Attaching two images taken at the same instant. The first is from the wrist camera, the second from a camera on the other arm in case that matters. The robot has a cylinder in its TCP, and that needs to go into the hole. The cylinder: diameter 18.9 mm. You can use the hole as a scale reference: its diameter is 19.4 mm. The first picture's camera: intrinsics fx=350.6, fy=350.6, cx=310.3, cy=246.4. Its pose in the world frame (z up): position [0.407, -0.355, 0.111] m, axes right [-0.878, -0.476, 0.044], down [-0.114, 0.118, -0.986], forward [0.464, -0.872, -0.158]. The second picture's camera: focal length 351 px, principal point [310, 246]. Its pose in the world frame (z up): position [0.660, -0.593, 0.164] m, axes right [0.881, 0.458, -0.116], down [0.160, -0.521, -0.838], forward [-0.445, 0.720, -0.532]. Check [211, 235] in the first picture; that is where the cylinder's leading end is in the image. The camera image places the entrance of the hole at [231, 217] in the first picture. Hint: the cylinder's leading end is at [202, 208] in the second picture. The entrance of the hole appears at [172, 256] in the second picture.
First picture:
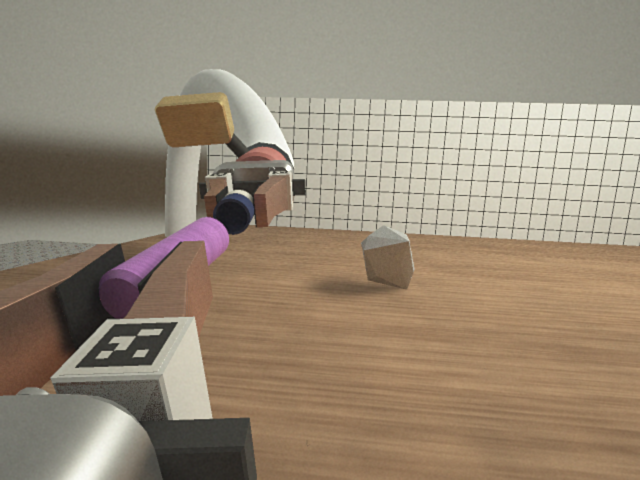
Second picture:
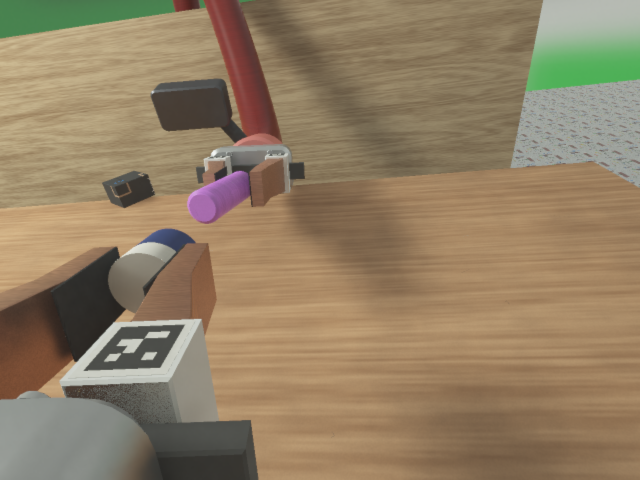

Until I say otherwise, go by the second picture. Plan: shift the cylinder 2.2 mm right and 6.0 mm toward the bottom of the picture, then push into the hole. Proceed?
Not yet. Tilt the cylinder's back end 10° left, pivoting on its tip. Then make that move, and push it straight in.
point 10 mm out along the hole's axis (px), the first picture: [228, 221]
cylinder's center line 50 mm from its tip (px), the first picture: [146, 283]
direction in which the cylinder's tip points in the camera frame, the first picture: [0.17, -0.34, 0.92]
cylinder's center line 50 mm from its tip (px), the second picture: [236, 188]
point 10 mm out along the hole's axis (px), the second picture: [180, 247]
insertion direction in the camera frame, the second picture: [0.01, 0.35, -0.94]
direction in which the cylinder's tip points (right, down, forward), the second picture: [-0.17, 0.37, -0.92]
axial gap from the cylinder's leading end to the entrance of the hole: 52.9 mm
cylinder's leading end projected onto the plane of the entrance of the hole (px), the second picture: [164, 241]
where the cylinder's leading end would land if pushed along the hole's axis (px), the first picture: [233, 207]
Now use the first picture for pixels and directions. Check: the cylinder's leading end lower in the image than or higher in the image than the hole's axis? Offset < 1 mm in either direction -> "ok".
higher
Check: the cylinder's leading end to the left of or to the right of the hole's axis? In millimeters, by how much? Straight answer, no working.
right, 1.8 mm
